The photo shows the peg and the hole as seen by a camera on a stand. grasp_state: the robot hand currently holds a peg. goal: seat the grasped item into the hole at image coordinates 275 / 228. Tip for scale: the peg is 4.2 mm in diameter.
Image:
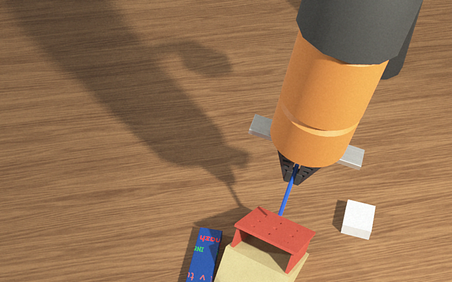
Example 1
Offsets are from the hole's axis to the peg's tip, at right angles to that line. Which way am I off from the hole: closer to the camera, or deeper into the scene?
Deeper into the scene.
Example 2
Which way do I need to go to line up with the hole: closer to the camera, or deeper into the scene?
Closer to the camera.
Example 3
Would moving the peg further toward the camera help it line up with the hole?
Yes
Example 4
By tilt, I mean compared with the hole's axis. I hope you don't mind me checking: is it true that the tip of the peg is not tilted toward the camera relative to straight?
Yes
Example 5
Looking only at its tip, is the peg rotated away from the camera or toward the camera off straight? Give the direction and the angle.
Away from the camera, 11.5°
